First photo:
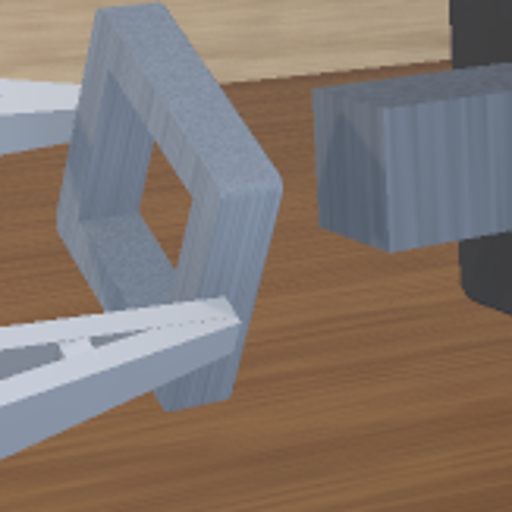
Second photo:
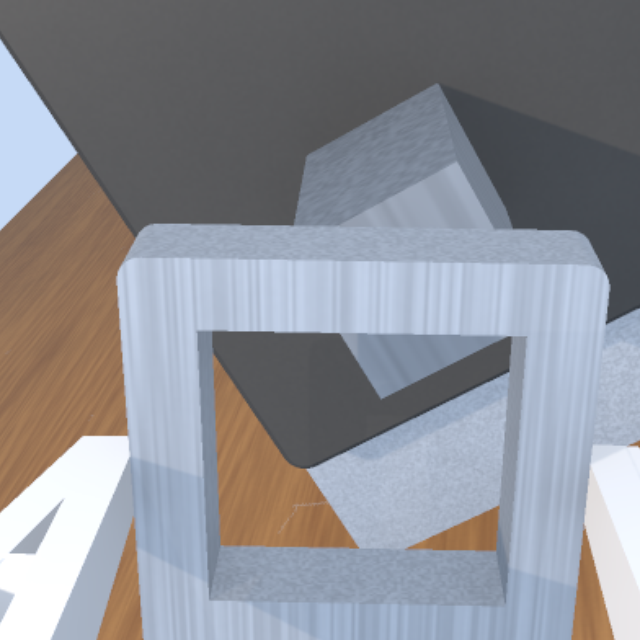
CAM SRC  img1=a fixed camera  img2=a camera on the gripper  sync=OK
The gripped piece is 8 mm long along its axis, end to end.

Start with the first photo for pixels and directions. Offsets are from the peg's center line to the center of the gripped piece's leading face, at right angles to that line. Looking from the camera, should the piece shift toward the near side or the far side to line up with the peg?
Near side
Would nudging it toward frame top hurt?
No
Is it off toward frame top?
No
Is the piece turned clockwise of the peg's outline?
Yes.
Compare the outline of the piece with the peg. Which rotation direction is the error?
Clockwise
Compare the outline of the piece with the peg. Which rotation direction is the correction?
Counterclockwise
